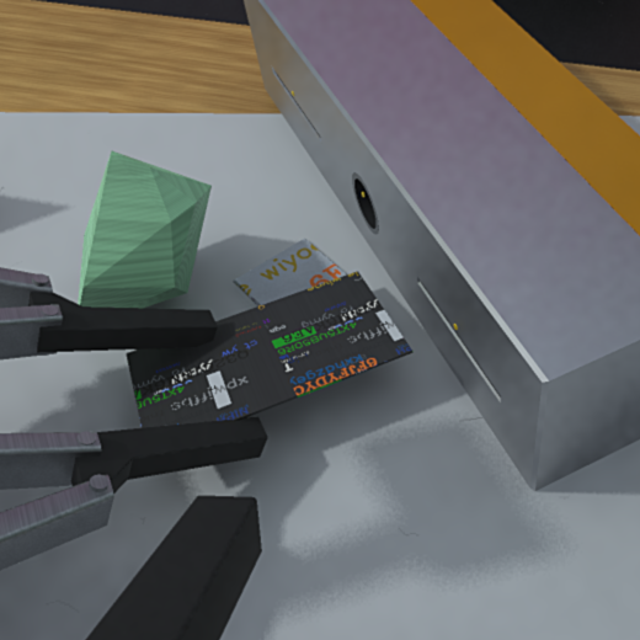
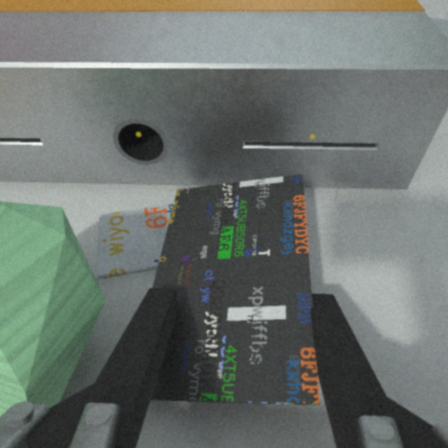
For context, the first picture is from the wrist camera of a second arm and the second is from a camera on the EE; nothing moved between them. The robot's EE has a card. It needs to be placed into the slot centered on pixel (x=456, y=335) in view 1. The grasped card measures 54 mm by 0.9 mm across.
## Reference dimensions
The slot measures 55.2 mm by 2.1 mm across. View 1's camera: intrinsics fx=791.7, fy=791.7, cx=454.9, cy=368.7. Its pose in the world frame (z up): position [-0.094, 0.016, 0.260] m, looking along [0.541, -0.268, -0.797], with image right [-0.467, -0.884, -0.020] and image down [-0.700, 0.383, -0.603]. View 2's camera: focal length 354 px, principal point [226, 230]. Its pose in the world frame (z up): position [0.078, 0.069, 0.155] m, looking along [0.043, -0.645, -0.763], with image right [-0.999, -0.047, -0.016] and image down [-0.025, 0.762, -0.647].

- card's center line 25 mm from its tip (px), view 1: [315, 334]
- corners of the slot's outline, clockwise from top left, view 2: [245, 142], [377, 144], [376, 148], [245, 146]
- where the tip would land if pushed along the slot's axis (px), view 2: [238, 163]
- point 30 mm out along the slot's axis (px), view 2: [319, 195]
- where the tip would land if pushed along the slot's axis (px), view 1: [416, 295]
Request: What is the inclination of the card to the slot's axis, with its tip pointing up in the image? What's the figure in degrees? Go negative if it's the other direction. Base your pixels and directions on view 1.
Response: -1
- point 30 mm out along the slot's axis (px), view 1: [370, 371]
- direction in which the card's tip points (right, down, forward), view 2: [0.09, -0.77, 0.64]
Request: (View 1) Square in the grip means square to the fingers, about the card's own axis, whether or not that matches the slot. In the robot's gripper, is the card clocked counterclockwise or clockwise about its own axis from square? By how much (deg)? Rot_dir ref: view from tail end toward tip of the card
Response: 13° counterclockwise
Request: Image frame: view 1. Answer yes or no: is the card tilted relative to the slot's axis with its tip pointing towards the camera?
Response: yes
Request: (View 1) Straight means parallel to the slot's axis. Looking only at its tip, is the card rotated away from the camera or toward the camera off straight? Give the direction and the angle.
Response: Toward the camera, 2°
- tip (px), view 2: [237, 182]
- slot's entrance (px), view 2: [310, 145]
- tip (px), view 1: [383, 308]
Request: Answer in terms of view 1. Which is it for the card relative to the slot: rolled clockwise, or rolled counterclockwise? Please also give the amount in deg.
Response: 13° counterclockwise
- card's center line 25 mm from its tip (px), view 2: [233, 227]
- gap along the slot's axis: 12.7 mm
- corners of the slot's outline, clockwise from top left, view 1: [418, 278], [499, 395], [498, 399], [418, 283]
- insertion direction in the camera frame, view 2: [0.05, -0.76, 0.65]
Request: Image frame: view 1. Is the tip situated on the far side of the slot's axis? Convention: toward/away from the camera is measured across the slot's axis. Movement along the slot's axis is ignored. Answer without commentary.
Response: yes
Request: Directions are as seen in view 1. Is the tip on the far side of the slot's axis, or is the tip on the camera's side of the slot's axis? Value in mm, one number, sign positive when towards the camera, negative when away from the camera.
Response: -26.6
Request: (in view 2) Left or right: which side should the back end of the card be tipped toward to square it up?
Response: Right
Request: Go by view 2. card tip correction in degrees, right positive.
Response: -2
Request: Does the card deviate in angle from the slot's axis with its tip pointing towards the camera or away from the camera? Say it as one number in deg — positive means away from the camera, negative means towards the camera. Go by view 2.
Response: 0
